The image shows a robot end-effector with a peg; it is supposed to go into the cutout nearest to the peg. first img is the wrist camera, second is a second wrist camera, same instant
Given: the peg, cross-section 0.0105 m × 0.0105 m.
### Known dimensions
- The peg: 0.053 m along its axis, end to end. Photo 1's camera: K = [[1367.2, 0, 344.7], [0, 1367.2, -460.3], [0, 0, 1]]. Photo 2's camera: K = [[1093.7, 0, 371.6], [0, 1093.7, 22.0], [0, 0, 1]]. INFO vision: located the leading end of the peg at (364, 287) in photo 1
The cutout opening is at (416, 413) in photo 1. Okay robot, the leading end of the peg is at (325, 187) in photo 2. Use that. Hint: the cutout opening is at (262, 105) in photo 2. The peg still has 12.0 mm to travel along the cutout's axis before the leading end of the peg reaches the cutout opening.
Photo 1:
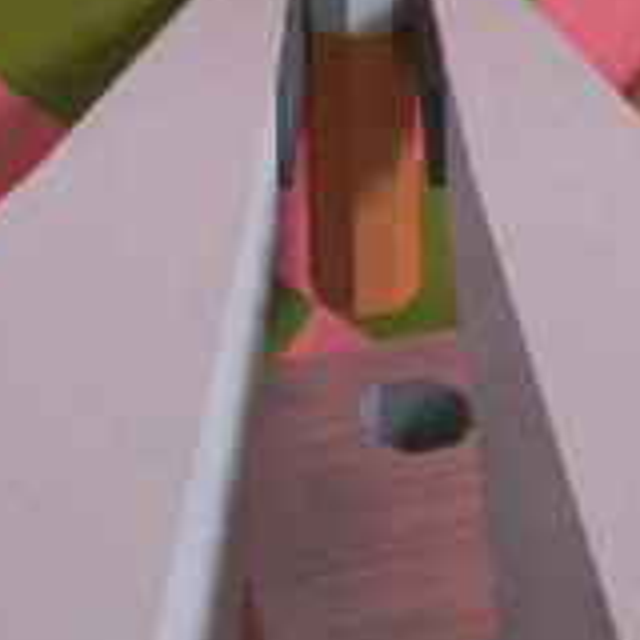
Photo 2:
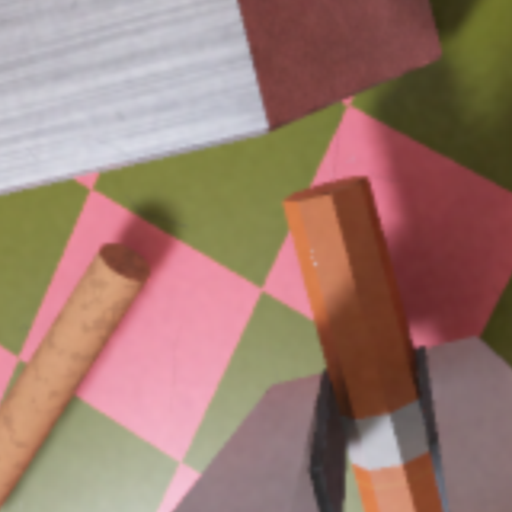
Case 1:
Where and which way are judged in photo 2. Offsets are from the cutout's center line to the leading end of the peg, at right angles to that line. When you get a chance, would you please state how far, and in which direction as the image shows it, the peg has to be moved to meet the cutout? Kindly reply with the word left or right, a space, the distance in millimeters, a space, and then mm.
left 5 mm
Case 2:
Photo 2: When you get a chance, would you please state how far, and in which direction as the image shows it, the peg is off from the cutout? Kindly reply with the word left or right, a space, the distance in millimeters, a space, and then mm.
right 5 mm
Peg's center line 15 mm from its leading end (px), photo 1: (360, 140)
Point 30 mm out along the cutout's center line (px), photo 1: (413, 115)
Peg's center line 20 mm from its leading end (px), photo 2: (366, 341)
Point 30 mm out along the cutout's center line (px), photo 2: (320, 338)
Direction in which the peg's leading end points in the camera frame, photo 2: [-0.26, -0.97, 0.02]
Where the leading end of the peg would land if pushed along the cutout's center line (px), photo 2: (302, 94)
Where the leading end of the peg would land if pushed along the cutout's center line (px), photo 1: (365, 405)
